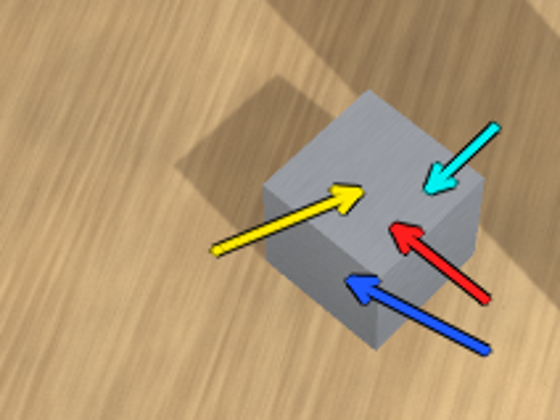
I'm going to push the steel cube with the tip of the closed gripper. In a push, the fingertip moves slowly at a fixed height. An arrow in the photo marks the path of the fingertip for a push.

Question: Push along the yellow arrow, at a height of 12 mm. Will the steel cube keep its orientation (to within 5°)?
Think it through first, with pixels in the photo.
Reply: The push goes from (215, 250) to (357, 191).
In the photo, it goes mostly right.
The center of mass is at (371, 220). Projected to the push's height, it's at (371, 239).
The push's line passes above the center of mass.
Pushing right, above the center of mass, turns it clockwise.
Answer: No.
